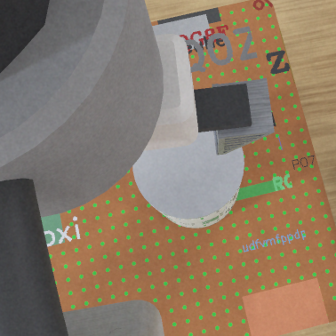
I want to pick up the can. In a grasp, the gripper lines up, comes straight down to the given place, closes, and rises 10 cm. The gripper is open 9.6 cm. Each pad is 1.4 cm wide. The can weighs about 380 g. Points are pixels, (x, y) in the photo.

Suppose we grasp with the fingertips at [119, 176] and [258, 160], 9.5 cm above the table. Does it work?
Yes
